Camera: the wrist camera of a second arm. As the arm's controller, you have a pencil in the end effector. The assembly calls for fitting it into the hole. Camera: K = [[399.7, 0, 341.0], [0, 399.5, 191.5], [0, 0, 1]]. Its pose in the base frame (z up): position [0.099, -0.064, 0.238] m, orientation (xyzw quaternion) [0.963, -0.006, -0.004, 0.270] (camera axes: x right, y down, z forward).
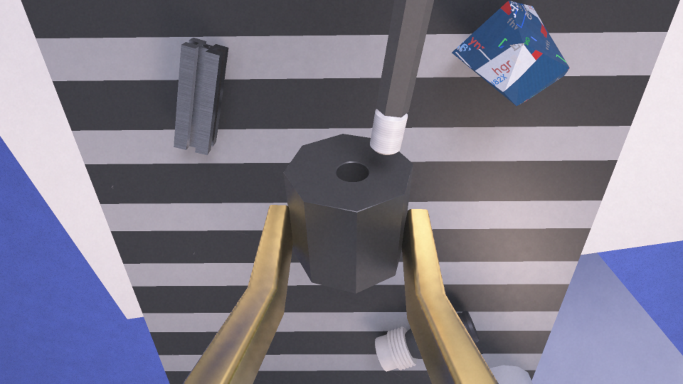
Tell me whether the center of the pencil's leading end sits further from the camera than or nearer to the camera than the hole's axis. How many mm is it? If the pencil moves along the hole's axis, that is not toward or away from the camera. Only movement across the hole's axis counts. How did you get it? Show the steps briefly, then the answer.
Leading end at [384, 148], hole at [352, 171]
Gap along the axis ≈ 9.7 mm
Pushed straight in, it lands at [382, 175]
Its miss has a component of 2.8 px nearer to the camera
Scale that way ≈ 1.97 px/mm
Offset = 2.8 / 1.97 = 1.4 mm
Answer: nearer, 1.4 mm
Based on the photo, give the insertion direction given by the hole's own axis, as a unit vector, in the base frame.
[0.00, -0.99, -0.15]
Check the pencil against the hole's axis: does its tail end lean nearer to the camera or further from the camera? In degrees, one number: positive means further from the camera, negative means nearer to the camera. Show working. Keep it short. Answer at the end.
If it were straight, the pencil would be seen about 57° from end-on
It's seen about 59° from end-on
Its tail end leans 59 - 57 = 2° further from the camera, so its leading end points nearer to the camera
Answer: 2
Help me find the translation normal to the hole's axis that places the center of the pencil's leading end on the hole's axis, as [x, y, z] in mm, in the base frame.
[-9.2, 0.3, -2.0]
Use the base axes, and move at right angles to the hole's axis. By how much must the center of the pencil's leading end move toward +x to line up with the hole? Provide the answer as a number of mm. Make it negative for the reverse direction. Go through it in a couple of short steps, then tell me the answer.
Move to the right ≈ -9.3 mm, along [1.00, -0.01, 0.07]
Move further from the camera ≈ 1.4 mm, along [0.07, 0.15, -0.99]
x: -9.3 × 1.0 + 1.4 × 0.07 = -9.2 mm
Answer: -9.2
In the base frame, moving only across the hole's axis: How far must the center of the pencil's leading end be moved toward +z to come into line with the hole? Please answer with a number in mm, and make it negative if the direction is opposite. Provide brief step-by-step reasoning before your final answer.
Move to the right ≈ -9.3 mm, along [1.00, -0.01, 0.07]
Move further from the camera ≈ 1.4 mm, along [0.07, 0.15, -0.99]
z: -9.3 × 0.07 + 1.4 × -0.99 = -2.0 mm
Answer: -2.0
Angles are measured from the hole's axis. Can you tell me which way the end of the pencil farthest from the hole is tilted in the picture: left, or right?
Right
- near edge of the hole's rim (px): [351, 181]
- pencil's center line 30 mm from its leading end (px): [405, 43]
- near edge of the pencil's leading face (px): [384, 154]
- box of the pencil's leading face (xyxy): [372, 142, 396, 155]
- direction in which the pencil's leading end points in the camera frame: [-0.10, 0.78, 0.62]
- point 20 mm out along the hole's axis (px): [352, 113]
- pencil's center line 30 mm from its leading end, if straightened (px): [391, 44]
